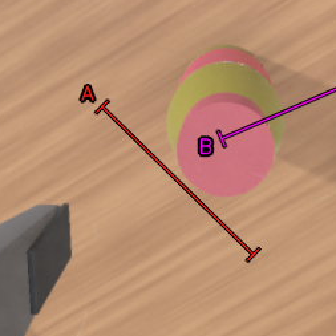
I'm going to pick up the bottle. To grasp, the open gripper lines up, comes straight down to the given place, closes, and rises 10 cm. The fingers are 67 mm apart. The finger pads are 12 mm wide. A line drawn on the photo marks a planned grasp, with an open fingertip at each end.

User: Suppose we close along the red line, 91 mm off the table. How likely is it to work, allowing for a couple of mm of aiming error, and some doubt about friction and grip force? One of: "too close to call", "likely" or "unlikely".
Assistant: unlikely
